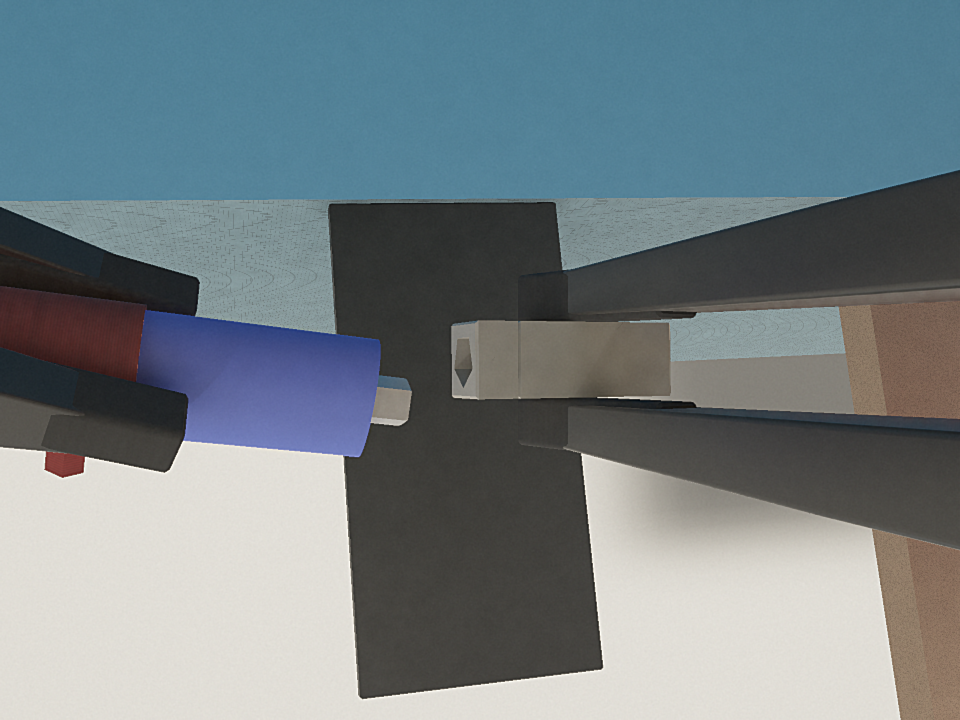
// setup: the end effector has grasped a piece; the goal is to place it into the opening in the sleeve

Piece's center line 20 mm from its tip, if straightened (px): [267, 405]

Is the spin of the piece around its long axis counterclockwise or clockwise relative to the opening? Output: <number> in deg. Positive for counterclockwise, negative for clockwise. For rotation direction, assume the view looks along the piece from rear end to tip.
-24

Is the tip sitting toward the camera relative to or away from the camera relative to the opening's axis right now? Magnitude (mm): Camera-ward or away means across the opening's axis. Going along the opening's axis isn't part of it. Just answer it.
1 mm toward
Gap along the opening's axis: 10 mm
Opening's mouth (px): [463, 360]
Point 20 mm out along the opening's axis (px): [332, 360]

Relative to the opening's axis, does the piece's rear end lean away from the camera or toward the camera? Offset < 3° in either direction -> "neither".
Away

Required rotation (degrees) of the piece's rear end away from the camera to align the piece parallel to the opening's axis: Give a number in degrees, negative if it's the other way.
-4
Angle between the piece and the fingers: 11°
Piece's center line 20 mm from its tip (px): [266, 388]

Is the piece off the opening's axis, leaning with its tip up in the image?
No

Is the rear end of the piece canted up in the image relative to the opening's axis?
Yes
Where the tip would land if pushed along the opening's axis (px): [466, 402]
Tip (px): [405, 403]
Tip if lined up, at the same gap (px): [402, 360]
